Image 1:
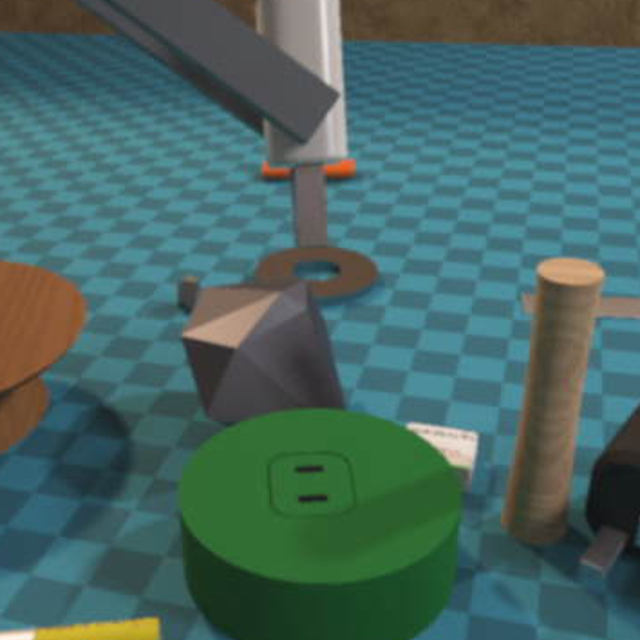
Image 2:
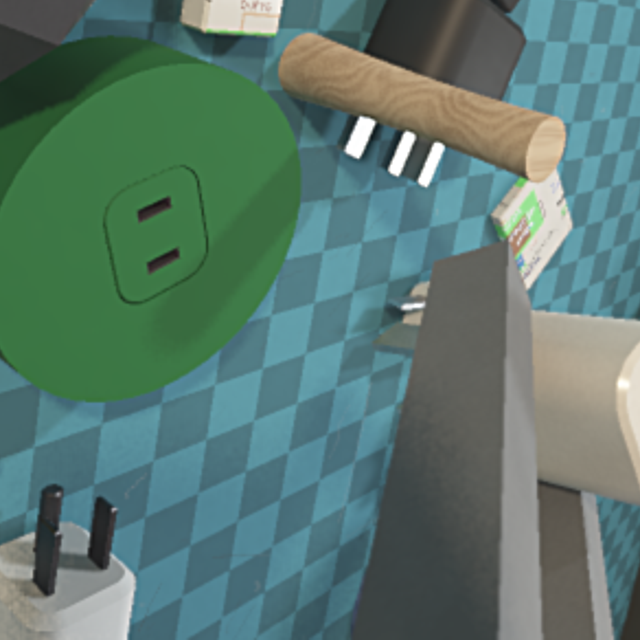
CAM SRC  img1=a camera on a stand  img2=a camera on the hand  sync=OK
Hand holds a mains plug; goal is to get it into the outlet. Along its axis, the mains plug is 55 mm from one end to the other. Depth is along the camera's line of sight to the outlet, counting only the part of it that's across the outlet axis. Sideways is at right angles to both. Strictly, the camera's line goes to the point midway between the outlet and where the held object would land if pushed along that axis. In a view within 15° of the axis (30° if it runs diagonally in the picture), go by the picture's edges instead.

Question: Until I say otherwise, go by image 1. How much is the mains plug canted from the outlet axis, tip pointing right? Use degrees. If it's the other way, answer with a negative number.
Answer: 3
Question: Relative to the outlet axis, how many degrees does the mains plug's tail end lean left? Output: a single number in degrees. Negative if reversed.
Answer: 3
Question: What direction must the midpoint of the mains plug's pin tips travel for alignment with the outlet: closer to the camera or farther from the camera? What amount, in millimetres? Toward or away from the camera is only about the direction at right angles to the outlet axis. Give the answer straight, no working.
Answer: 0.0 mm
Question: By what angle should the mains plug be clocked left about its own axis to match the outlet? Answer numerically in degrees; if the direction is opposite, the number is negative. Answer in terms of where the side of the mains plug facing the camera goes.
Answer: 3
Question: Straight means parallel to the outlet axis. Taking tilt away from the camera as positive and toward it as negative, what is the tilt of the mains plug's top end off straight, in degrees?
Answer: +21°
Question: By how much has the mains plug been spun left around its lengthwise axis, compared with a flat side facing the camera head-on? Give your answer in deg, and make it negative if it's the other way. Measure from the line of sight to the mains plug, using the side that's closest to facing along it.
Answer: -6
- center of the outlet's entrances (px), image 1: (310, 483)
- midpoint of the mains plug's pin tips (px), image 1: (310, 246)
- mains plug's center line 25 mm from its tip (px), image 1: (304, 135)
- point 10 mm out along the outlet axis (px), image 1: (310, 452)
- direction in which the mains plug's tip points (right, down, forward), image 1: [0.07, 0.99, 0.15]
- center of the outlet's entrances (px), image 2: (159, 235)
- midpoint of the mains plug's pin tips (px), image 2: (397, 368)
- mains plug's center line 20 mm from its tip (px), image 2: (480, 383)
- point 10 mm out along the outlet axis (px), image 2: (188, 251)
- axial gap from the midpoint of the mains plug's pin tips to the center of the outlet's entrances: 67.7 mm
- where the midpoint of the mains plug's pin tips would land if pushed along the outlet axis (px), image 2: (159, 235)
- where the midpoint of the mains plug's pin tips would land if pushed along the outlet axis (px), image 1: (311, 483)
